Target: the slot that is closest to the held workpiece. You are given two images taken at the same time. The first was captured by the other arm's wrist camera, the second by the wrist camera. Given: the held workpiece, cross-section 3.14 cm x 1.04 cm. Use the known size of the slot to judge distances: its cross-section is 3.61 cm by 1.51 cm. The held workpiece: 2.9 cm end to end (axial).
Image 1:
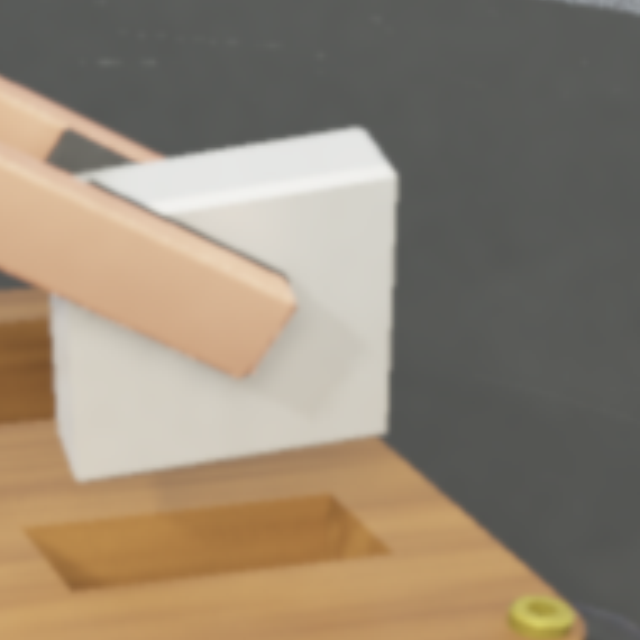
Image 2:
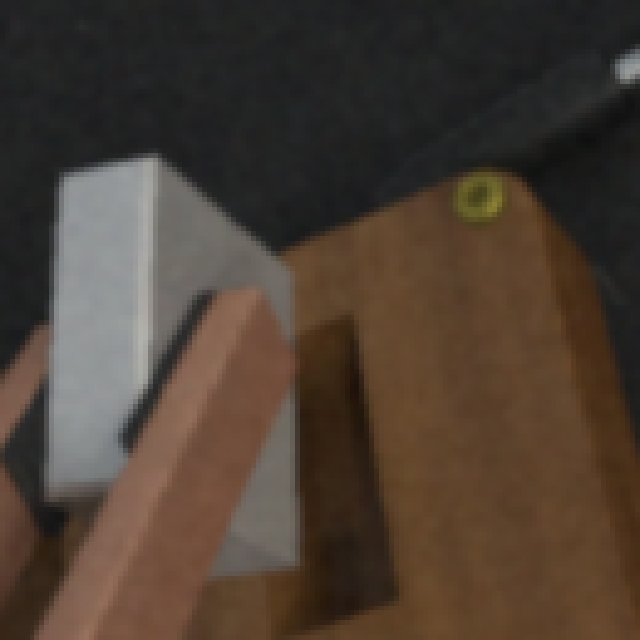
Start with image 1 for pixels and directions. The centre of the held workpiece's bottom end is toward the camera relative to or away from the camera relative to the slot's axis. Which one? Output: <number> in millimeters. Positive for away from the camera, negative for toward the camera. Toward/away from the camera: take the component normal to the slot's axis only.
-0.1
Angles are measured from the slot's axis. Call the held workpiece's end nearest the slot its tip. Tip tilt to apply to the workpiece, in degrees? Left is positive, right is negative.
+7°
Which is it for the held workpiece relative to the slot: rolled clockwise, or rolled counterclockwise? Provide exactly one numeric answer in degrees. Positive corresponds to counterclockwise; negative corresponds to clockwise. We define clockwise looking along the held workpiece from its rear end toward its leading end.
-11
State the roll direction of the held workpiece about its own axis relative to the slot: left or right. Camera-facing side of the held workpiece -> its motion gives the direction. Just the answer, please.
Left
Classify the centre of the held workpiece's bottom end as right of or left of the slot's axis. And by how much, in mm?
0.0 mm
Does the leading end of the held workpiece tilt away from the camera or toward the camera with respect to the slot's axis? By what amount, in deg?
Away, 7 degrees
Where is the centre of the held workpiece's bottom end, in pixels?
(219, 438)
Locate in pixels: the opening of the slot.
(205, 540)
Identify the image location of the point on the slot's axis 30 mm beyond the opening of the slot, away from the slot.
(241, 268)
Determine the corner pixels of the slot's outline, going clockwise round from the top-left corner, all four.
(20, 527), (330, 493), (395, 554), (71, 592)
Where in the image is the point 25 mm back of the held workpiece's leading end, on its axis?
(216, 212)
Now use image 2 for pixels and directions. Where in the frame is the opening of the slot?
(313, 472)
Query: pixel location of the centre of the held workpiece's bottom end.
(252, 424)
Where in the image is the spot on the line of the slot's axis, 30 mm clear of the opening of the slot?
(146, 339)
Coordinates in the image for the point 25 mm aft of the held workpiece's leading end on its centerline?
(119, 337)
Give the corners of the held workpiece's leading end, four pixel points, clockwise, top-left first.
(215, 297), (288, 283), (295, 561), (216, 571)
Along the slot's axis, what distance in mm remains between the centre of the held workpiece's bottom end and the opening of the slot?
11.8 mm
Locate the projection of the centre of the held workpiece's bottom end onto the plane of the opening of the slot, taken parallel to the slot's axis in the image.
(314, 472)
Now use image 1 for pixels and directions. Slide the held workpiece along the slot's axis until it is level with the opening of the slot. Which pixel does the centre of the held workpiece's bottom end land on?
(205, 541)
